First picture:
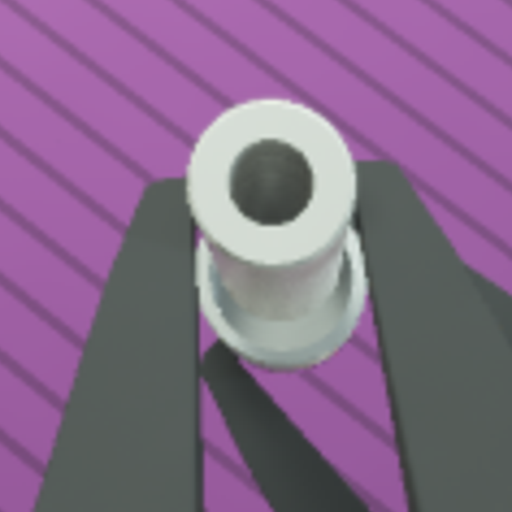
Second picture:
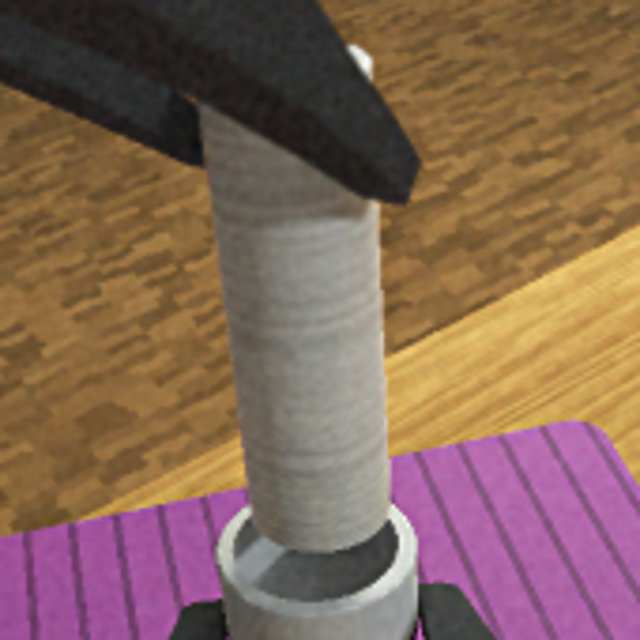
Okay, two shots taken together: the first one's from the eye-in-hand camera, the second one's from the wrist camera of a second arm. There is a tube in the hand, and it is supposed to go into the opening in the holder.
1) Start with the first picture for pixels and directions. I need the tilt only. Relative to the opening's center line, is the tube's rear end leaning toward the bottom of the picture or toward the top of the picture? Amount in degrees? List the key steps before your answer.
Tip at (278, 257)
50 mm back along its center line: (272, 200)
If it were straight, that would be at (272, 200)
The difference has a component of 0.0 px toward the top of the picture
At about 8.18 px/mm, that's 0.0 / 8.18 = 0.0 mm
Its rear end leans asin(0.0 / 50) = 0° that way
Answer: 0°

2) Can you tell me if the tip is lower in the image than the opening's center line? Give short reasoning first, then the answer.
Tip at (278, 257), opening at (280, 274)
Gap along the axis ≈ 5.5 mm
Pushed straight in, it lands at (279, 262)
Its miss has a component of 11.8 px toward the top of the picture
Scale that way ≈ 6.36 px/mm
Offset = 11.8 / 6.36 = 1.9 mm
Answer: No
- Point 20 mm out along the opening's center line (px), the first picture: (278, 256)
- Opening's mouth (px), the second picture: (314, 543)
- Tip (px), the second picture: (319, 505)
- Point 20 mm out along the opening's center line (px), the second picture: (304, 426)
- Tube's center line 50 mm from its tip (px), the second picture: (290, 165)
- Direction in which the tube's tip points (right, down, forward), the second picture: [0.11, 0.85, 0.52]
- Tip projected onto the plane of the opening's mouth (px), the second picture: (322, 536)
